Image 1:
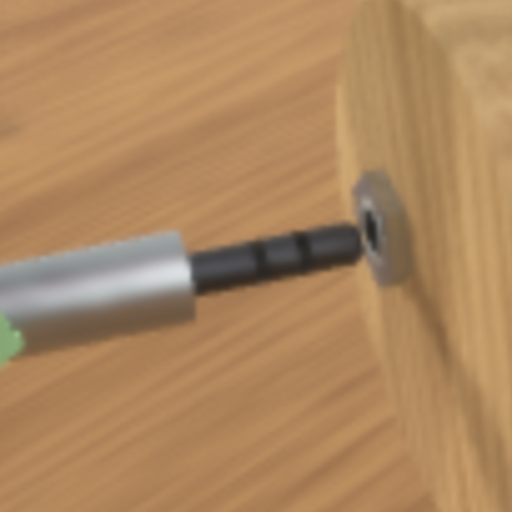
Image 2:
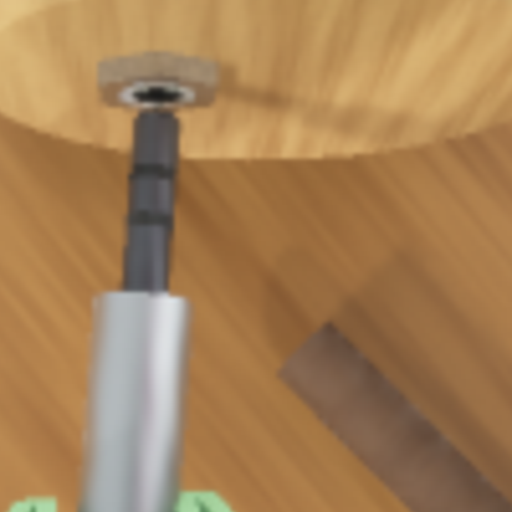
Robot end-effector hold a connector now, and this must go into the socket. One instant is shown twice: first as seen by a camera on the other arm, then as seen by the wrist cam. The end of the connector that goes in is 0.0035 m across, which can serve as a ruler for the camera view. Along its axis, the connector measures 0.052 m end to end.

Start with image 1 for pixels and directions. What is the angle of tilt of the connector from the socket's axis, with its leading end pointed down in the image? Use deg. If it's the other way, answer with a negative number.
1
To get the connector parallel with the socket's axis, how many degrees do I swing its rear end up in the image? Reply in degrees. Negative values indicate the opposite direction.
-1
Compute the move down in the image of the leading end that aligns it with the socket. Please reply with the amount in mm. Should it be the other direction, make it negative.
-0.5
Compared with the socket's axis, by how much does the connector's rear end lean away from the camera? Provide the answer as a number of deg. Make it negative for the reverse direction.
4
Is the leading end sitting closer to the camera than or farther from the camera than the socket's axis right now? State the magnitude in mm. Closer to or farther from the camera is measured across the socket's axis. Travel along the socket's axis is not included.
0.1 mm farther
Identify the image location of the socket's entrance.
(372, 231)
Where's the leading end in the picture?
(358, 241)
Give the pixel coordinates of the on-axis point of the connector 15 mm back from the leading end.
(172, 279)
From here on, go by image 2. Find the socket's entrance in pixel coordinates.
(157, 95)
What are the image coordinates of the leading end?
(158, 113)
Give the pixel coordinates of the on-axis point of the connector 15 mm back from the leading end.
(143, 315)
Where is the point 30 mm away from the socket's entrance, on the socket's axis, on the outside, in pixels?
(156, 505)
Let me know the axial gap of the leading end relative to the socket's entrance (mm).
1.2
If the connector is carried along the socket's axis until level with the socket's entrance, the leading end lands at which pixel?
(158, 97)
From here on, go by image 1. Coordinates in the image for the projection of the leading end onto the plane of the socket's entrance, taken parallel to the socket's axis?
(373, 238)
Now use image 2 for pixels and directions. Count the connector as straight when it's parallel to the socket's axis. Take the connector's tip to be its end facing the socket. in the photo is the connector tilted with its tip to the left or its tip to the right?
right
